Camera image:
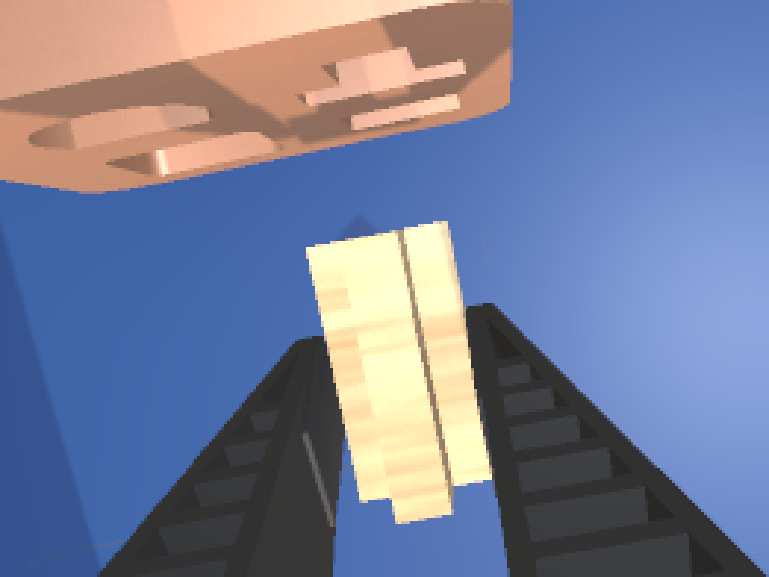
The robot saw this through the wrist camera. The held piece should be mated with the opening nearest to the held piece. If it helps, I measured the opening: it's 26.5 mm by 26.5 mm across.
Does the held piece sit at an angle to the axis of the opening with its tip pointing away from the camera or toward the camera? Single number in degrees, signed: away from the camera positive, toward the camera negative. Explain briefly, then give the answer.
If it were straight, the held piece would be seen about 87° from end-on
It's seen about 90° from end-on
Its back end leans 90 - 87 = 3° away from the camera, so its tip points toward the camera
So: -3
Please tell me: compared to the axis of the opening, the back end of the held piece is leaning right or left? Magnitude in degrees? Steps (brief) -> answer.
Tip at (373, 234)
30 mm back along its center line: (410, 417)
If it were straight, that would be at (410, 419)
The difference has a component of 1.0 px right
At about 6.18 px/mm, that's 1.0 / 6.18 = 0.2 mm
Its back end leans asin(0.2 / 30) = 0° that way
So: 0°
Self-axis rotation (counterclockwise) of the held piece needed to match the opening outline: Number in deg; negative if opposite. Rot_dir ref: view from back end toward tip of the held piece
2
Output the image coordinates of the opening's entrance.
(375, 74)
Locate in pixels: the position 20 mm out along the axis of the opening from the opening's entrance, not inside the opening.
(400, 206)
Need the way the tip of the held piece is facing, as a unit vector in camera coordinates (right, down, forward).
[-0.19, -0.97, -0.16]
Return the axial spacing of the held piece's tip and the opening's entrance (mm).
23.3 mm
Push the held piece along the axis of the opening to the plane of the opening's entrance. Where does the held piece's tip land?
(344, 86)
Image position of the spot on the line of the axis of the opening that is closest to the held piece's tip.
(404, 227)
